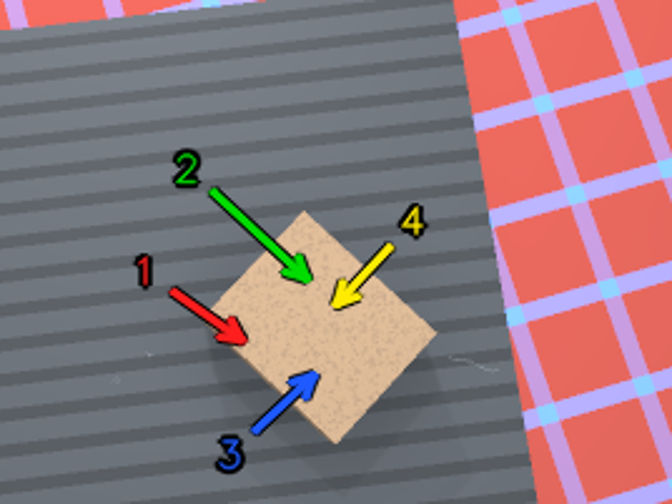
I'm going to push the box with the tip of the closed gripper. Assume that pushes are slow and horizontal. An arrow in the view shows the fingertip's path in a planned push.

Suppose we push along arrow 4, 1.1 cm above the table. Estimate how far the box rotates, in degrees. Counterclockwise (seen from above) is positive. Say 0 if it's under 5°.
0
